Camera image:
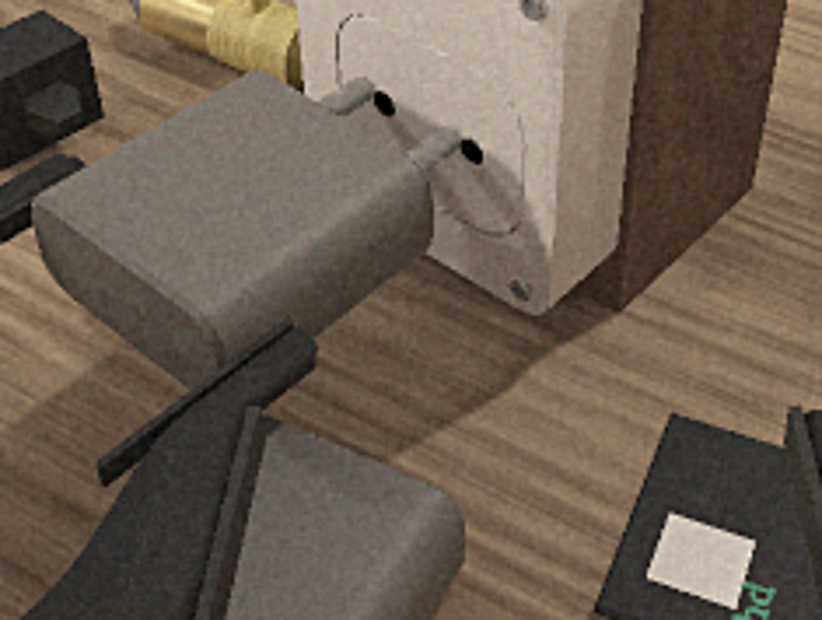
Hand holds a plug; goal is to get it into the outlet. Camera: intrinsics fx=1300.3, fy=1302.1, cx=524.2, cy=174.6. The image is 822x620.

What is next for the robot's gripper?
Roll the plug 2° counterclockwise, as seen from its rear end. Shift the plug 3.8 mm toward the bottom of the picture and 1.6 mm to the near side. Then guide it straight in.

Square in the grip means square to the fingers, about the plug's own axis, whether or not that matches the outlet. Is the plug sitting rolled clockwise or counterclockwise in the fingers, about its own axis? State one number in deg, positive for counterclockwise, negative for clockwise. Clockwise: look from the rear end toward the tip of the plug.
3
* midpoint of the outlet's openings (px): x=427, y=127
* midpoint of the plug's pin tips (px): x=408, y=111
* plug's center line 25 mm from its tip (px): x=295, y=187
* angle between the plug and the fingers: 0°
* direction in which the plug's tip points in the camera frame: [0.62, -0.49, 0.61]

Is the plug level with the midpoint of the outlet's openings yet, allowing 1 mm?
yes
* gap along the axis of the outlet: 0.2 mm
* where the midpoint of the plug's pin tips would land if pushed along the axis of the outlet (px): x=409, y=110
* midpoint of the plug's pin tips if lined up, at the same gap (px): x=426, y=127
